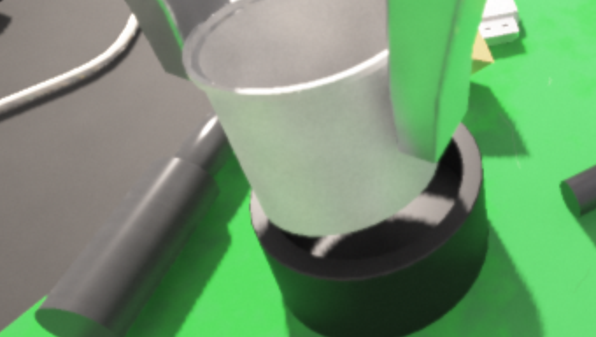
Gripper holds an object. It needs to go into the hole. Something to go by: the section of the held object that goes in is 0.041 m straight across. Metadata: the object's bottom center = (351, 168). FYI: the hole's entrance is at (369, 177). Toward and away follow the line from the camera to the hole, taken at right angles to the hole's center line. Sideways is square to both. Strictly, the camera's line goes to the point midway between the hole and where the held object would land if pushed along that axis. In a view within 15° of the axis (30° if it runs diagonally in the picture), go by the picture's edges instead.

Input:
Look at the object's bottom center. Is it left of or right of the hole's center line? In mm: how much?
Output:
left, 4 mm

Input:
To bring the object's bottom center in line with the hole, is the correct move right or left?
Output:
right

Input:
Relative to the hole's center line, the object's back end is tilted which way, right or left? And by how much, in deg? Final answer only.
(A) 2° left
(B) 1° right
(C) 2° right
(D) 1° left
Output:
A

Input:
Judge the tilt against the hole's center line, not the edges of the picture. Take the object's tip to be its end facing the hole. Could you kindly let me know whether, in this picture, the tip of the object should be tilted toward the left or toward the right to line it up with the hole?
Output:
The tip should be tilted toward the left.

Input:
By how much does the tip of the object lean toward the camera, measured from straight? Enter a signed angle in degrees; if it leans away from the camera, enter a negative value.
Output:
10°

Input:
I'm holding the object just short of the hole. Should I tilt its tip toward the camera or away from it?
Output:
Away from the camera.
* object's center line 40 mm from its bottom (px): (307, 26)
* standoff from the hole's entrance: 5 mm
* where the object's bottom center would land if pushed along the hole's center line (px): (354, 182)
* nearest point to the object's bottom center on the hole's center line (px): (366, 163)
